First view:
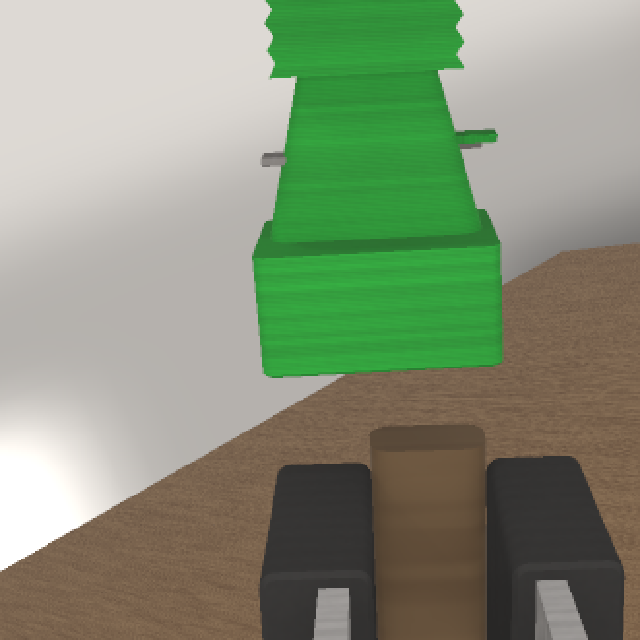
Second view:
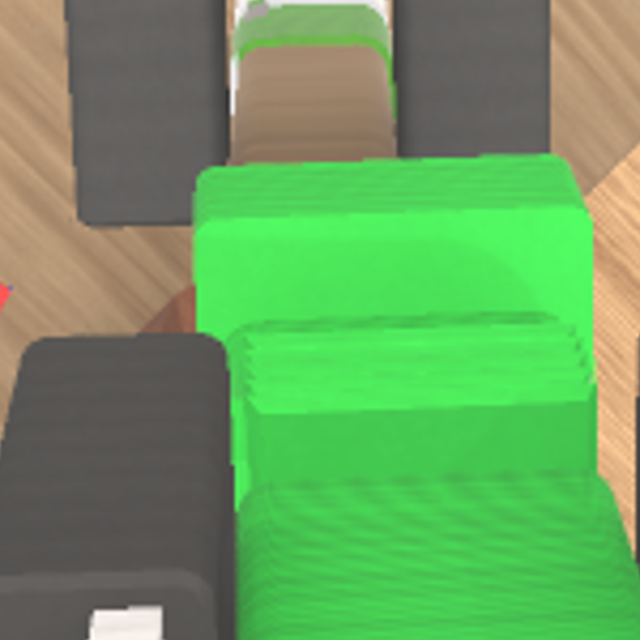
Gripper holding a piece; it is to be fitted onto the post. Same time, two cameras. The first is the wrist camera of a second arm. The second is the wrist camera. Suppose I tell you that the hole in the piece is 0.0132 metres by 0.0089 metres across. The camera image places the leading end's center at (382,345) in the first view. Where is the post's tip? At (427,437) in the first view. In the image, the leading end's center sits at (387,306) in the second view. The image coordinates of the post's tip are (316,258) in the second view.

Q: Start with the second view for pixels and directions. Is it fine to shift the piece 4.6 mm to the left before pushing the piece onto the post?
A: Yes. It's already straight, so go ahead.
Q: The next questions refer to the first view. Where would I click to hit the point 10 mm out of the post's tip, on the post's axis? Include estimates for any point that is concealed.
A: (425,349)
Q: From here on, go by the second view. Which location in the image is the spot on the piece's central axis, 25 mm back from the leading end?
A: (410,443)
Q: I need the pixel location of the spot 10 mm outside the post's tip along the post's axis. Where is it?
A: (316,303)
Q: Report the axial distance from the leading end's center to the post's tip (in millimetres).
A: 10.5
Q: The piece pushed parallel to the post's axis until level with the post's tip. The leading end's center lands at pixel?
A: (382,257)
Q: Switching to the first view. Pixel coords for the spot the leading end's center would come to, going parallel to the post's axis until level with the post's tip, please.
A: (385,438)
